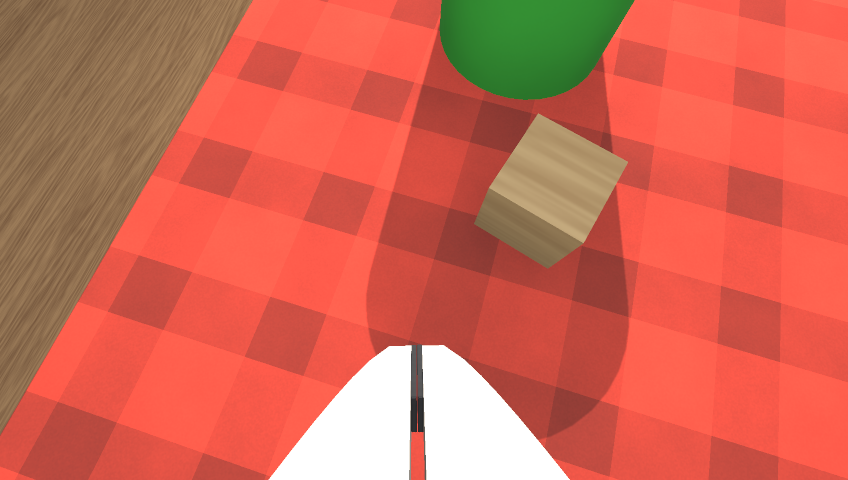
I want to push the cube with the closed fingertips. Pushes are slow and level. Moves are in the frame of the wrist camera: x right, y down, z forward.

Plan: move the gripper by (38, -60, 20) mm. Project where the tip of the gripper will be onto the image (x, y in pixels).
(531, 163)

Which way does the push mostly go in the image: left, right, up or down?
up

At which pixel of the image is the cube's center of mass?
(543, 196)

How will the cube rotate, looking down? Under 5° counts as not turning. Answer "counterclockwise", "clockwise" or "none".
clockwise
